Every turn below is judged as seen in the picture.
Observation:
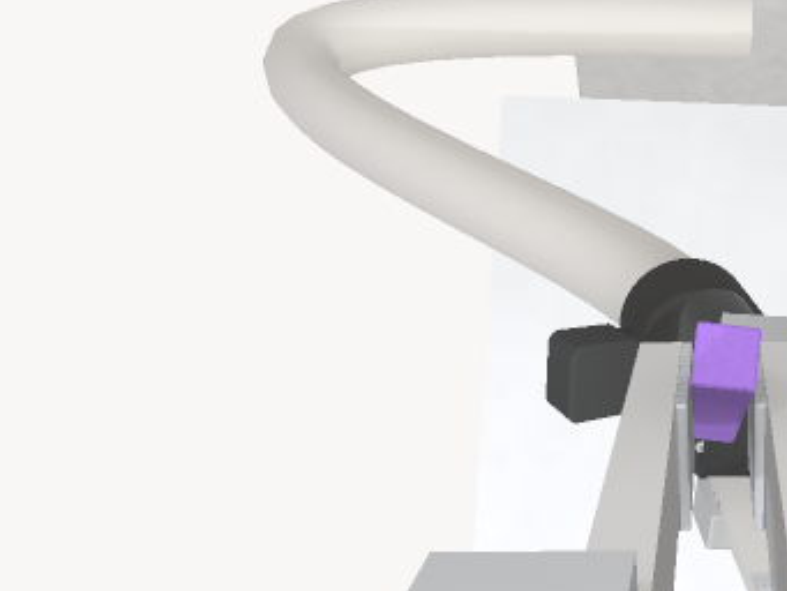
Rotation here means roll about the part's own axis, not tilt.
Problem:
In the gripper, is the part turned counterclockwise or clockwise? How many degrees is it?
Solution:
7 degrees clockwise
